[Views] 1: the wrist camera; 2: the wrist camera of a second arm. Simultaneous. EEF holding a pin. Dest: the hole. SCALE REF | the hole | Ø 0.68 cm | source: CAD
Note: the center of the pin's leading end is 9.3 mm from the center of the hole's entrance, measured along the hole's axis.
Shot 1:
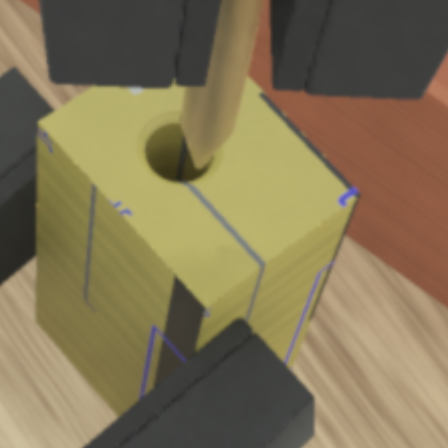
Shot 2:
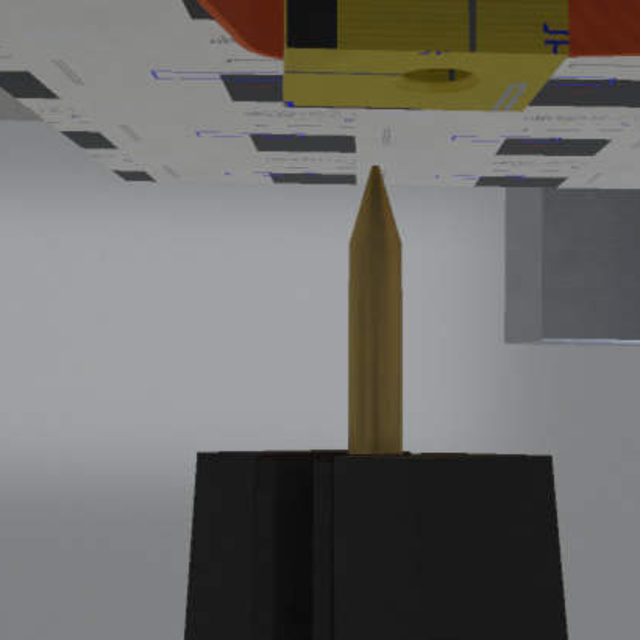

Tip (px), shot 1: [199, 165]
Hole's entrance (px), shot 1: [180, 148]
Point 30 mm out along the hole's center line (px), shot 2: [439, 396]
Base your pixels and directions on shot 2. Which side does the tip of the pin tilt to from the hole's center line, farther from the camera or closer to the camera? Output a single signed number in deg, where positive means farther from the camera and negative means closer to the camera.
0
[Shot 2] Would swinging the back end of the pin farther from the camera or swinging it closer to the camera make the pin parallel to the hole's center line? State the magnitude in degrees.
0 degrees
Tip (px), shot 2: [375, 166]
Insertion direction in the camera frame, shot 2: [0.00, -0.99, 0.13]
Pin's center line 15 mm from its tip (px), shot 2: [375, 331]
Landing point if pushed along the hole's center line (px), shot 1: [188, 217]
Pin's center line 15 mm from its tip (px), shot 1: [218, 67]
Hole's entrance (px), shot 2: [436, 81]
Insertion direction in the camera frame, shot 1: [-0.09, 0.34, 0.94]
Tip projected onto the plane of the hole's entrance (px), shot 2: [375, 66]
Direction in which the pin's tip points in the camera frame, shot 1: [-0.09, 0.34, 0.94]
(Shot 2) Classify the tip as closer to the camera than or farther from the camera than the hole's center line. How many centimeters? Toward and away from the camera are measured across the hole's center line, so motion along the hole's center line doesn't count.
0.49 cm closer
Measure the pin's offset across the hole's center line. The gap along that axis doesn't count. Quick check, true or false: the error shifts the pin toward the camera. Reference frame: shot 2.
True
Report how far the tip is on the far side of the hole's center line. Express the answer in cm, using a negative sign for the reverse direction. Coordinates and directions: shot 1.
-0.73
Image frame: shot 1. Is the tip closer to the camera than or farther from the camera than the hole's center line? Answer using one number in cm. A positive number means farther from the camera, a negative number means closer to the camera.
-0.73
